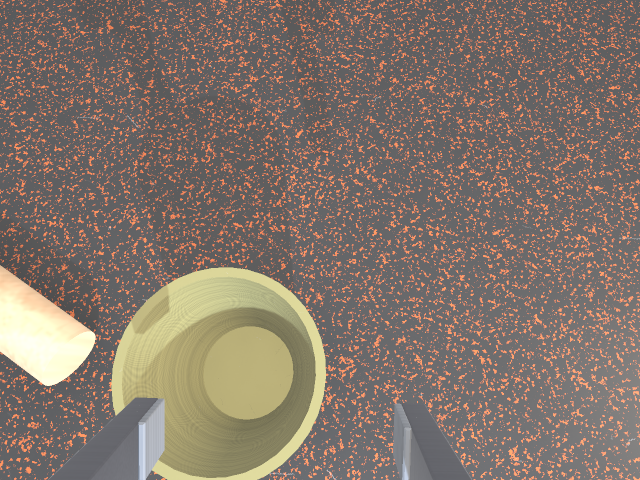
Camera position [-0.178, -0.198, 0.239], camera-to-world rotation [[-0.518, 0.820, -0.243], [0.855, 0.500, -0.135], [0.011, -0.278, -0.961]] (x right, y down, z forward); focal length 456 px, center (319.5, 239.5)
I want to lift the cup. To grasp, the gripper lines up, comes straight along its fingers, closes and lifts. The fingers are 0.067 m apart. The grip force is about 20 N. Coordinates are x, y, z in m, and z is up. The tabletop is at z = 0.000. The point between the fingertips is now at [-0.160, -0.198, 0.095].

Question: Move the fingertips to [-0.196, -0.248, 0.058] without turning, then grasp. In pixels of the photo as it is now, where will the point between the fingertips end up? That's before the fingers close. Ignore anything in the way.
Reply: [231, 265]

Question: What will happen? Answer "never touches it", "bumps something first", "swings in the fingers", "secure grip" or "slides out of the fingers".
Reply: slides out of the fingers

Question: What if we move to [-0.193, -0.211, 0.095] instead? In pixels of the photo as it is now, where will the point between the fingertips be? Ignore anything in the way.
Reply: [303, 308]

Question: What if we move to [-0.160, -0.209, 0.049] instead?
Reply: [266, 398]
